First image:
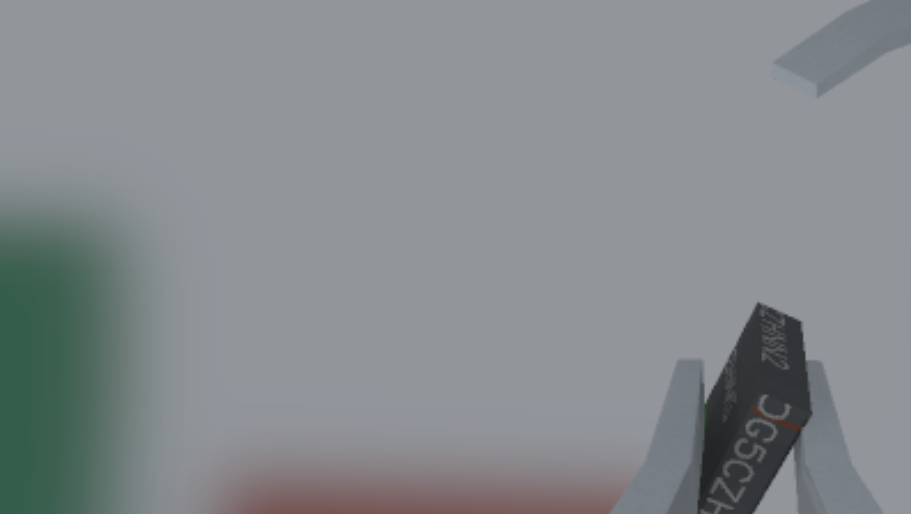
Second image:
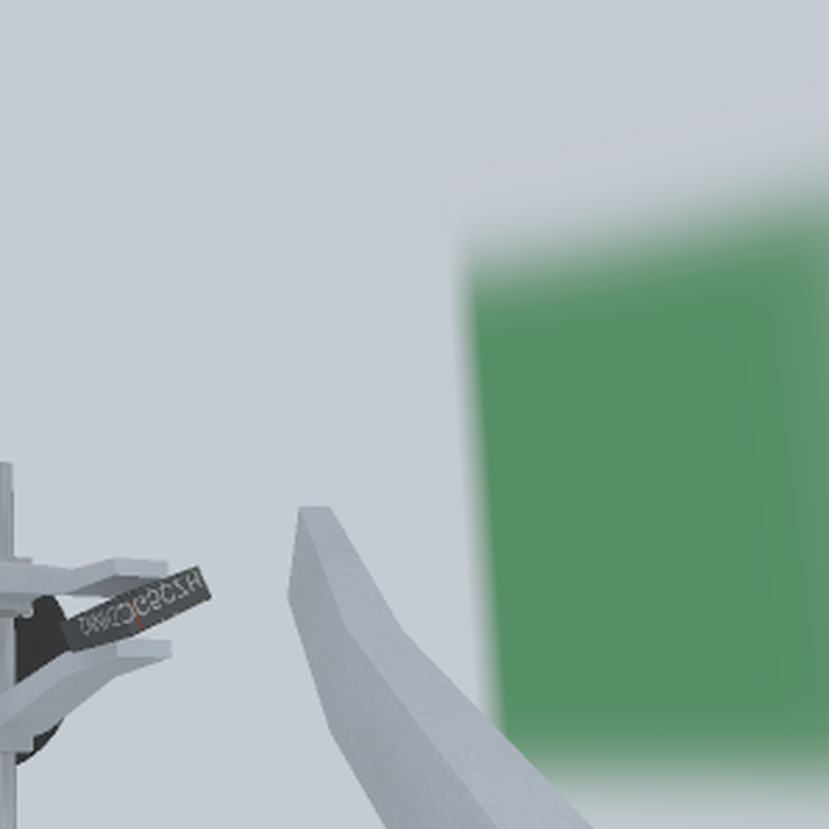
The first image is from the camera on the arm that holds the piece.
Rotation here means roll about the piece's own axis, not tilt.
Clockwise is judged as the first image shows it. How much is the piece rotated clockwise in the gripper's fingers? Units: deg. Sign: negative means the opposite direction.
25

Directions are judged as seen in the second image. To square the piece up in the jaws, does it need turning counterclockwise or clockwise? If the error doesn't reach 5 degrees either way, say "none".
Clockwise

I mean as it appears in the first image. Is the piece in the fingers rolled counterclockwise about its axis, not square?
No

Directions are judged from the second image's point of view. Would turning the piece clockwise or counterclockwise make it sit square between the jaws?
Clockwise
